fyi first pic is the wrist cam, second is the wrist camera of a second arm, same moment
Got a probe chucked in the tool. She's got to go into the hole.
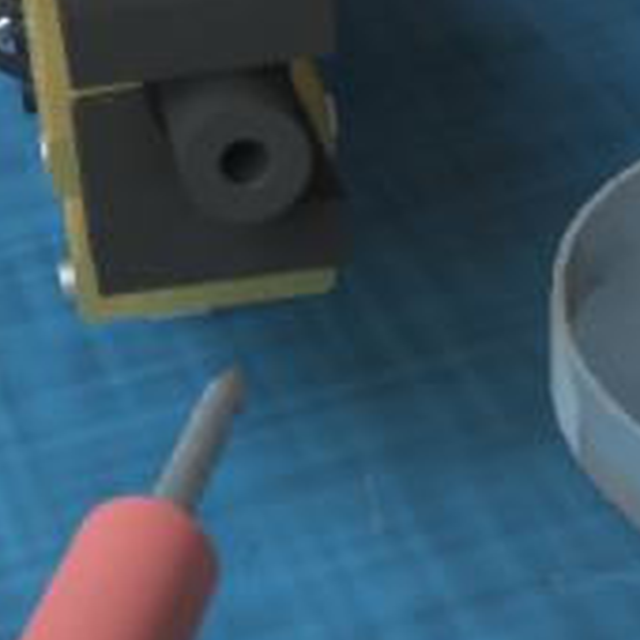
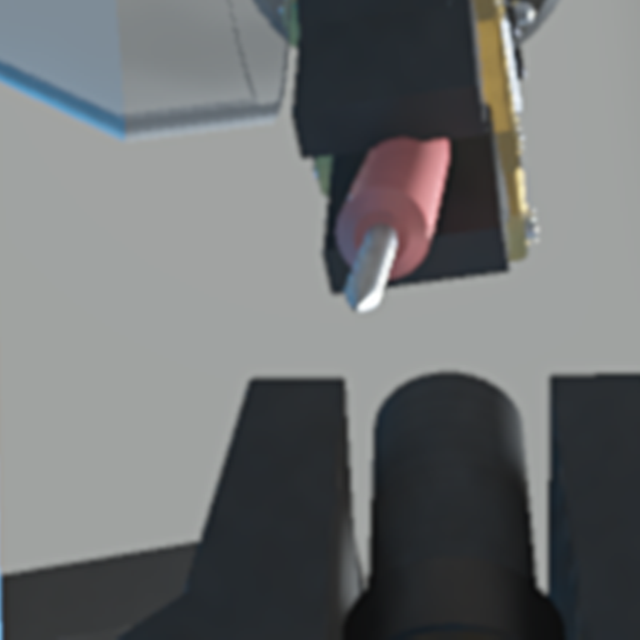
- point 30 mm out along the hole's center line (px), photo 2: [442, 211]
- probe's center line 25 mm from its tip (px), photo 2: [380, 240]
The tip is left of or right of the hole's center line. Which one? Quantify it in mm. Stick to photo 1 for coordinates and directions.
5.5 mm left
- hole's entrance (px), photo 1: [245, 164]
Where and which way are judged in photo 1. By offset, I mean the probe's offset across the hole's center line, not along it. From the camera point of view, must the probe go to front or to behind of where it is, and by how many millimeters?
To front, 6.9 mm
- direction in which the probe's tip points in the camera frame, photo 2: [-0.10, 0.06, -0.99]
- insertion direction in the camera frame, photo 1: [0.05, -0.38, 0.92]
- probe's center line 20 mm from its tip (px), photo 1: [177, 497]
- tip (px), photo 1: [239, 367]
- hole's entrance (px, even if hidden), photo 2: [448, 432]
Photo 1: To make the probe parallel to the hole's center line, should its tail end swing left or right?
right
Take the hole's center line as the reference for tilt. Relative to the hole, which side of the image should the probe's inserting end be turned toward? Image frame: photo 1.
Left
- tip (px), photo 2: [356, 308]
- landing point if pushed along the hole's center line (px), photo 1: [206, 249]
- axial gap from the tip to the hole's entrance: 21.2 mm
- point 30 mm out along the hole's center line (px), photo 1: [303, 327]
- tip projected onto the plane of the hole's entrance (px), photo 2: [346, 478]
